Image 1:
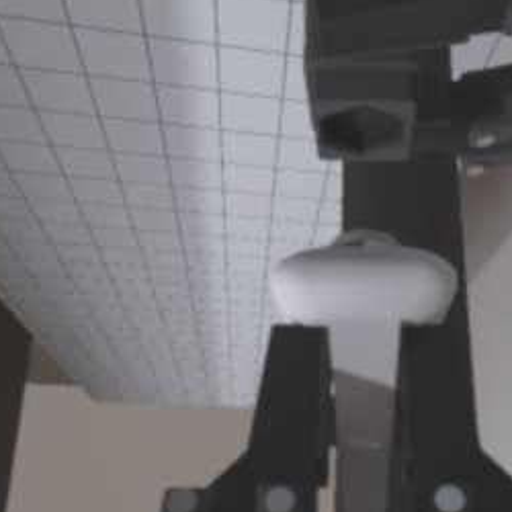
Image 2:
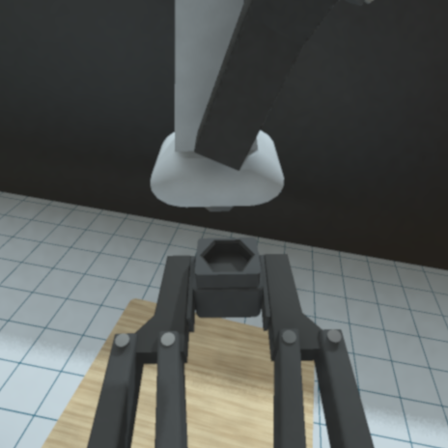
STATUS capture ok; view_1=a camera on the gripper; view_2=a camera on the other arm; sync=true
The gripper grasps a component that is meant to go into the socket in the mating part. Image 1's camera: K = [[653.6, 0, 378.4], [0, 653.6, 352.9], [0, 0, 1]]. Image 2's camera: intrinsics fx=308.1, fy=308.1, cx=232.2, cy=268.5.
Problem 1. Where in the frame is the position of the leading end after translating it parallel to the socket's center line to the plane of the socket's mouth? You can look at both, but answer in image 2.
(221, 255)
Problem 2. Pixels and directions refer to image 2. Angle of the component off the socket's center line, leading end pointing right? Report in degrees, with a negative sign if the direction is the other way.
0.6
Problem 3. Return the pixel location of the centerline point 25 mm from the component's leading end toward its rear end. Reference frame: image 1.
(364, 356)
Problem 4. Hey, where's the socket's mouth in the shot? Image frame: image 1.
(362, 133)
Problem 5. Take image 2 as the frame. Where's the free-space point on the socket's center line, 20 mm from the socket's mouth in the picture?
(226, 210)
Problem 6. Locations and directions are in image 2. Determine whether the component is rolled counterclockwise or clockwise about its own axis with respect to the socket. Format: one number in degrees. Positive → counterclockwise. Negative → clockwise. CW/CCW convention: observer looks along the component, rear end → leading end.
0.0
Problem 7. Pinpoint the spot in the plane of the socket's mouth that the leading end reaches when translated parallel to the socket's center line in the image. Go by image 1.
(363, 138)
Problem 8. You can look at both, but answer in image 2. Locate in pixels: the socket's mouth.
(227, 254)
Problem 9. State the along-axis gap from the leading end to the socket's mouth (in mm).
23.0
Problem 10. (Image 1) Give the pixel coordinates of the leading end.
(364, 239)
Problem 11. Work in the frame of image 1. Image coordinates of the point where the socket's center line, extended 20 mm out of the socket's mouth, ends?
(363, 221)
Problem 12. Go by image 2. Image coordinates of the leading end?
(219, 202)
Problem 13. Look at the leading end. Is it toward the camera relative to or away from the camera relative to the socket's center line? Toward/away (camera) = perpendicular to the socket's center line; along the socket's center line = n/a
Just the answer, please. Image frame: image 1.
away
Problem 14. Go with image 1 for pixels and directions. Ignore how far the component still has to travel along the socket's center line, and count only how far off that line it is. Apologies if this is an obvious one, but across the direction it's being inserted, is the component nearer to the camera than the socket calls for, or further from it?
further
